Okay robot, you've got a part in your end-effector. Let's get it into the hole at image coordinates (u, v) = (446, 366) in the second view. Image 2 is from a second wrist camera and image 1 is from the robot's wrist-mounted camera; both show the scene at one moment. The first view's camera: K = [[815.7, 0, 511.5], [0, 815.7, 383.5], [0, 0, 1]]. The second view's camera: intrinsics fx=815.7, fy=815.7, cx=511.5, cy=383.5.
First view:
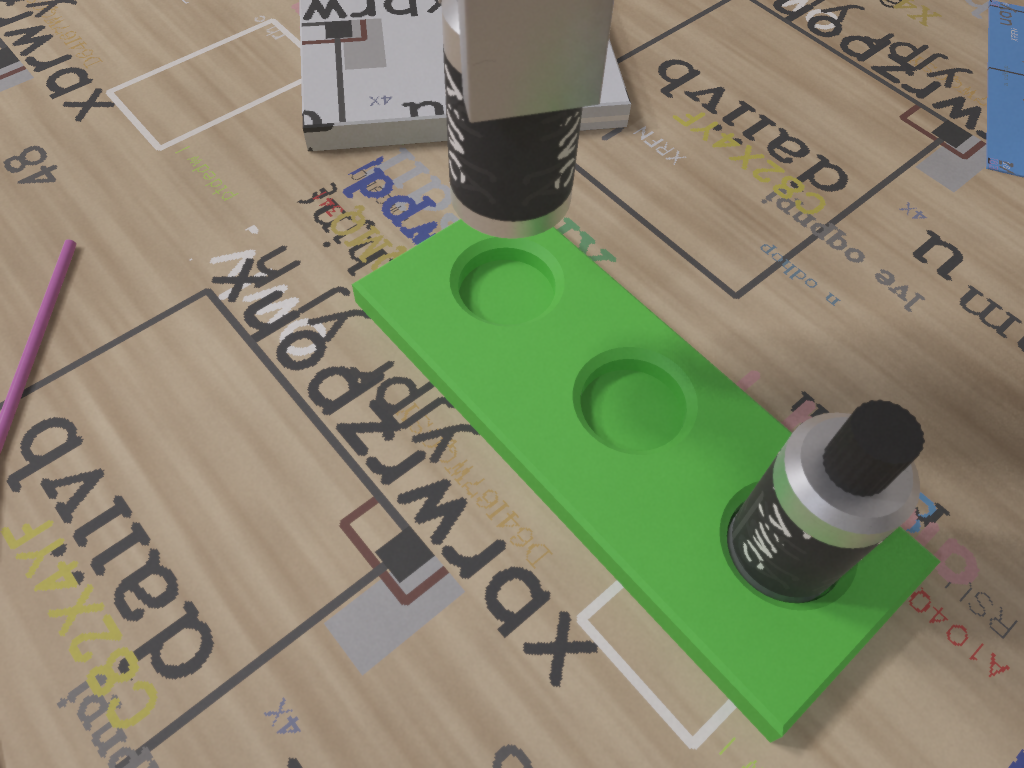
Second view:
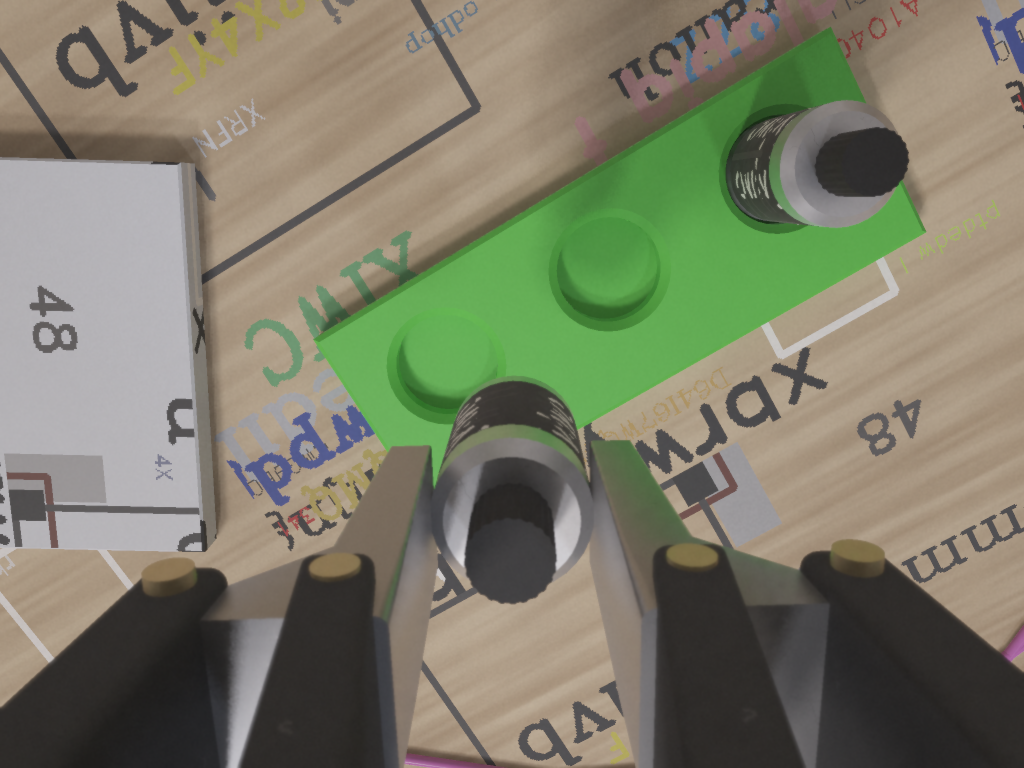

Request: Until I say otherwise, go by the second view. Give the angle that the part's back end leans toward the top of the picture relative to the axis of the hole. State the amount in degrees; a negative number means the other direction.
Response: 0

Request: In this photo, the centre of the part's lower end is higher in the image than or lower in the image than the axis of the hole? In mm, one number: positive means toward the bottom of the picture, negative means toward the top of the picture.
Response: +3

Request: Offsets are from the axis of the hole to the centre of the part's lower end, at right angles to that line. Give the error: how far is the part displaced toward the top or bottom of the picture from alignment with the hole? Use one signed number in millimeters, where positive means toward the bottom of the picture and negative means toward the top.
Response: +3 mm

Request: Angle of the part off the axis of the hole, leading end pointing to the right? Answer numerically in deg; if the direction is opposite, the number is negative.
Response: +1

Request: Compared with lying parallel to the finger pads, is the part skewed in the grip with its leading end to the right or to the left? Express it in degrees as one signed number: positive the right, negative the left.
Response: +1
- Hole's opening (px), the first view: (507, 279)
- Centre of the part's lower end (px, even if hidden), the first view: (510, 201)
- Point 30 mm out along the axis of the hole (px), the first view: (511, 189)
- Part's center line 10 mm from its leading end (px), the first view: (512, 160)
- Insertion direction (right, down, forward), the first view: [-0.03, 0.53, 0.85]
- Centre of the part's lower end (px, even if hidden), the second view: (514, 432)
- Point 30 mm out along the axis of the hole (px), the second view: (436, 398)
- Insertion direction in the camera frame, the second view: [-0.01, -0.23, 0.97]
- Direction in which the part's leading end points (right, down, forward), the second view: [0.01, -0.23, 0.97]
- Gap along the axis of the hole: 43 mm
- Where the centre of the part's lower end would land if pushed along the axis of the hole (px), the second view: (512, 380)
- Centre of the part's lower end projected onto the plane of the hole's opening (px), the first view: (504, 332)
